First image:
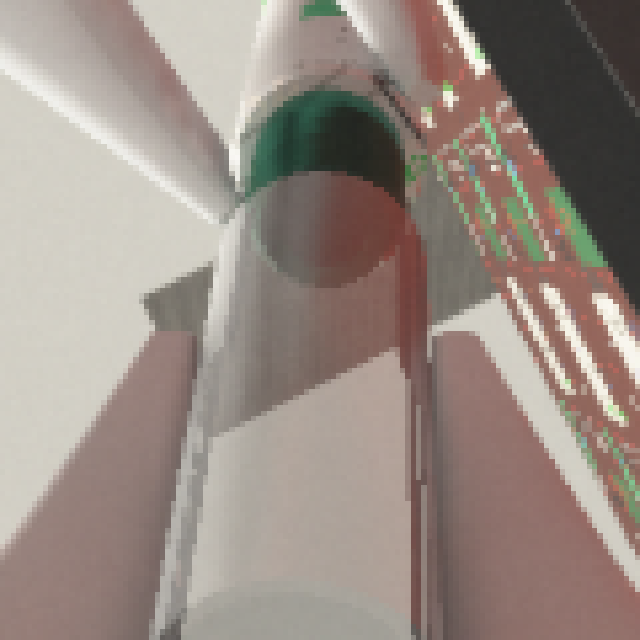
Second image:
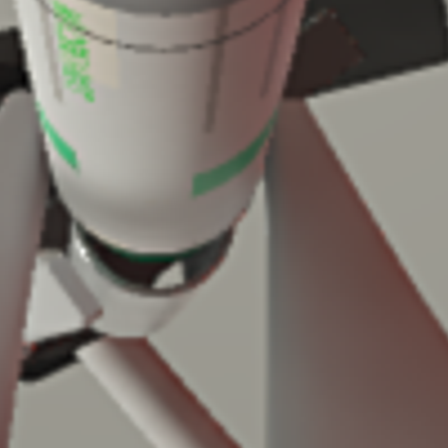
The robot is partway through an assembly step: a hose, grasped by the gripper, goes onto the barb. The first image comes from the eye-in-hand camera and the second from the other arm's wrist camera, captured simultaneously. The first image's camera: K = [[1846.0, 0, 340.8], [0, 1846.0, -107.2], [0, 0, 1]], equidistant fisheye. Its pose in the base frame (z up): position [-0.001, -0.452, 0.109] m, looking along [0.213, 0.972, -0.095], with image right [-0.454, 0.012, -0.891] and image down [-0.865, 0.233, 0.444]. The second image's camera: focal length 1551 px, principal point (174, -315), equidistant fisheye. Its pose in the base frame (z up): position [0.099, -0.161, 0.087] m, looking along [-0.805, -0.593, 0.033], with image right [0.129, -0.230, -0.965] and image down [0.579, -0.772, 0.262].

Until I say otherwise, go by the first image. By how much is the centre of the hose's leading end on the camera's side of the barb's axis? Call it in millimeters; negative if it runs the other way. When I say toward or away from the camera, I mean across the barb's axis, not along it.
-0.1
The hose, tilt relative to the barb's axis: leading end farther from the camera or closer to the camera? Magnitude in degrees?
closer, 6°
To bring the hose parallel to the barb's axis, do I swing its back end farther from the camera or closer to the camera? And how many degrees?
closer, 6°
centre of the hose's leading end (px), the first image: (322, 264)
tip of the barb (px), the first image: (324, 227)
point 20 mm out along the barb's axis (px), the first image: (318, 319)
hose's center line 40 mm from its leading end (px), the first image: (303, 547)
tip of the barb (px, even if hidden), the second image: (155, 201)
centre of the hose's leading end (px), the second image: (154, 219)
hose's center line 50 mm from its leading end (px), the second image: (130, 274)
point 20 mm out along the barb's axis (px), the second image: (155, 242)
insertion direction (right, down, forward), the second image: [0.02, -0.55, -0.84]
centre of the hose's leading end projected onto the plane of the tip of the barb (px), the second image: (155, 201)
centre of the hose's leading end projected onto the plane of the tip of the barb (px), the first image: (324, 229)
